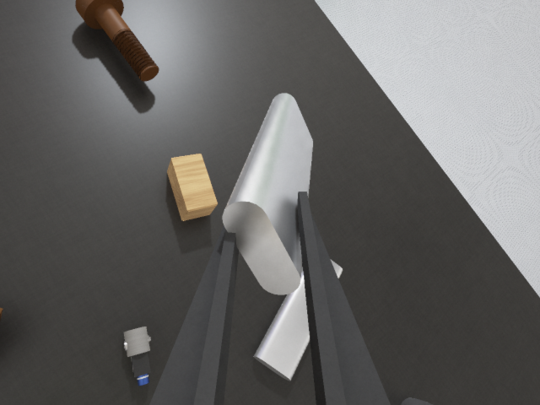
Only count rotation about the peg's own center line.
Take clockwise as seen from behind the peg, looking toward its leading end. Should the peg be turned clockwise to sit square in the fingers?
Yes

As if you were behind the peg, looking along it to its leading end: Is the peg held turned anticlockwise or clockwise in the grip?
Anticlockwise
